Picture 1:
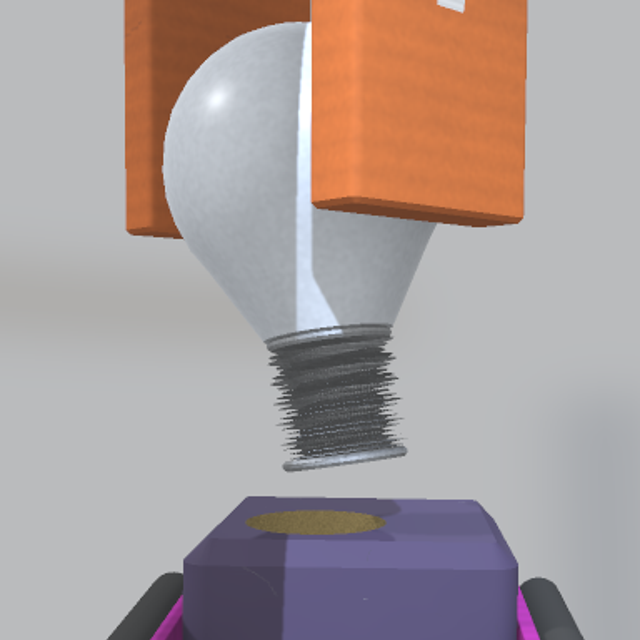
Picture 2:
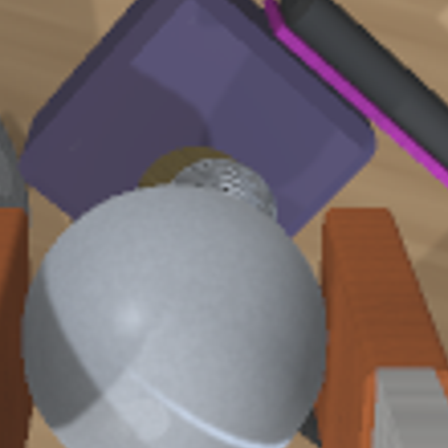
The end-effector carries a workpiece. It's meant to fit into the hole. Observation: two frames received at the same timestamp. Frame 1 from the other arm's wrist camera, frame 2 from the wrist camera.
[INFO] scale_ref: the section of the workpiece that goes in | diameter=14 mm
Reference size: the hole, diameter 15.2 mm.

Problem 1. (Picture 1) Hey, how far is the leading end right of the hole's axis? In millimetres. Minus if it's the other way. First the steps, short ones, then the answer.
Leading end at x=346, y=463, hole at x=316, y=521
Gap along the axis ≈ 6.5 mm
Pushed straight in, it lands at x=345, y=523
Its miss has a component of 28.8 px right
Scale that way ≈ 9.29 px/mm
Offset = 28.8 / 9.29 = 3.1 mm
=> +3.1
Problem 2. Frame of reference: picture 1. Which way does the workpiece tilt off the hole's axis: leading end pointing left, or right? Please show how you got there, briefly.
Leading end at x=346, y=463
30 mm back along its center line: x=309, y=187
If it were straight, that would be at x=350, y=180
The difference has a component of 41.5 px left
At about 9.41 px/mm, that's 41.5 / 9.41 = 4.4 mm
Its back end leans asin(4.4 / 30) = 8° that way, so its leading end points right
=> right
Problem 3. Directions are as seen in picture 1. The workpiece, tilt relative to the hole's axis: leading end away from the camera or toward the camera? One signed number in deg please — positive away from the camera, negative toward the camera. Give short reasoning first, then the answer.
If it were straight, the workpiece would be seen about 83° from end-on
It's seen about 89° from end-on
Its back end leans 89 - 83 = 6° away from the camera, so its leading end points toward the camera
=> -6
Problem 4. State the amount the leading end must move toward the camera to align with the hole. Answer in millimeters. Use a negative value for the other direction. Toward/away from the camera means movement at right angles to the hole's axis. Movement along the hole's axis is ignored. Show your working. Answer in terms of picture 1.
Picture 1: leading end at x=346, y=463, hole at x=316, y=521
Picture 2: leading end at x=220, y=210, hole at x=195, y=205
Let g be the gap along the axis, d the offset away from picture 1's camera, and s the offset to the right in picture 1
s ≈ 3.1 mm
In picture 1 it looks 6.2 mm out along the axis: 0.99 g + 0.17 d = 6.2
In picture 2 it looks 2.9 mm across the axis (right is positive): -0.77 d + 0.64 s = 2.9
Solving: g = 6.5 mm, d = -1.2 mm
=> -1.2
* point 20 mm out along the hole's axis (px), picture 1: x=318, y=336
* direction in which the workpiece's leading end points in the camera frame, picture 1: [0.14, 0.99, -0.03]
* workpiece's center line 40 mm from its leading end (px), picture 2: x=159, y=381
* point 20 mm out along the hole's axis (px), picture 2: x=198, y=268
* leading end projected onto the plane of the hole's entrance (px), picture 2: x=218, y=192
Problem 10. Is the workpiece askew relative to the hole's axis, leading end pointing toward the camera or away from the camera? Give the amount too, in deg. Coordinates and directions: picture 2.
toward, 3 deg
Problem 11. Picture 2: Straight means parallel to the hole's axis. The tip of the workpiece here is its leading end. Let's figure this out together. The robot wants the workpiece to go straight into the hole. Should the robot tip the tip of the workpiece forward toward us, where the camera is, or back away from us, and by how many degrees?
Back away from us, 3 degrees.
